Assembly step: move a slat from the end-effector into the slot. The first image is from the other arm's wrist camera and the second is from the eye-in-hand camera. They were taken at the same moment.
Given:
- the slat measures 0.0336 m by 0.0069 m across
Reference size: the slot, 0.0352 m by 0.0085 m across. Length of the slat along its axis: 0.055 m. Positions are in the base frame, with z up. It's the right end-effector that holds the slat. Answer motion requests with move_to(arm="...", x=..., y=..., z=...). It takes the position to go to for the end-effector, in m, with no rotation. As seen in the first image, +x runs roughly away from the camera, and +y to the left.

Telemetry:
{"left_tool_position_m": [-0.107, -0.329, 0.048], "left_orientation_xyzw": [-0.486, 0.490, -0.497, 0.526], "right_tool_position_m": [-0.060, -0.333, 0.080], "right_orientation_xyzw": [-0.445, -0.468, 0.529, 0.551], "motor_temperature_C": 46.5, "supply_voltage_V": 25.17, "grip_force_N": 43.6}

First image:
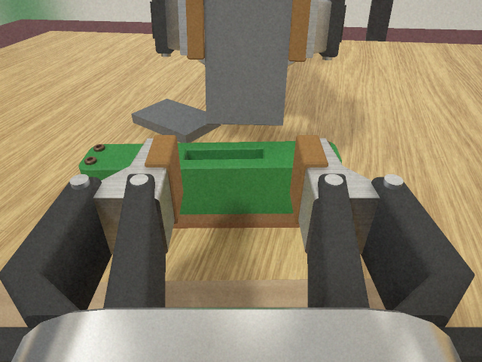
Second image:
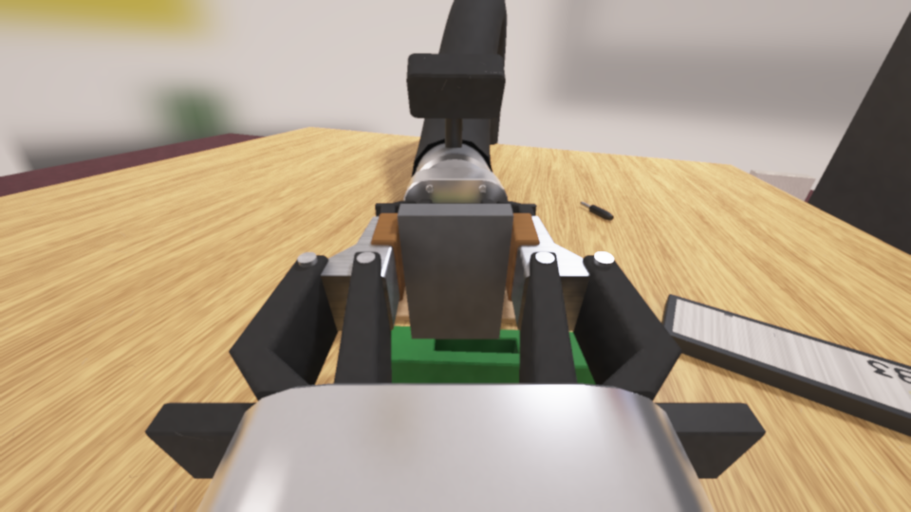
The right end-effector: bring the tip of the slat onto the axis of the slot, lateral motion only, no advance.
move_to(arm="right", x=-0.067, y=-0.324, z=0.080)
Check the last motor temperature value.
46.5 C
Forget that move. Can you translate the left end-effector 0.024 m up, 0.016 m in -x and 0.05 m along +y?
move_to(arm="left", x=-0.123, y=-0.279, z=0.072)
